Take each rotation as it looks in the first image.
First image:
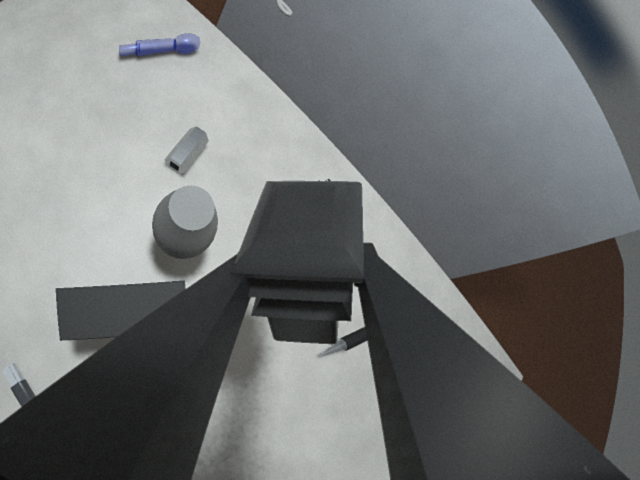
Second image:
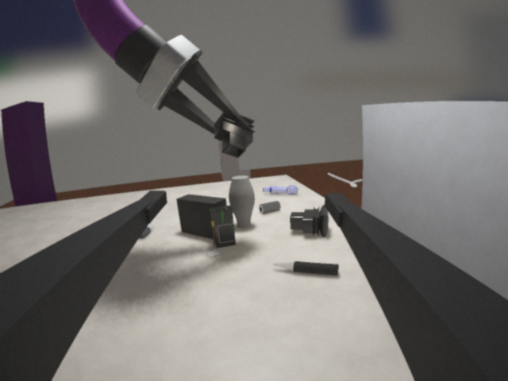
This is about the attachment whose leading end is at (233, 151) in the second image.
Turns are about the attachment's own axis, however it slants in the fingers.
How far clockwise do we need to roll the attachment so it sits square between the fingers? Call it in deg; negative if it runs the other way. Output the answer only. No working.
-4.3
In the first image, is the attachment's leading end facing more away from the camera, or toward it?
Away
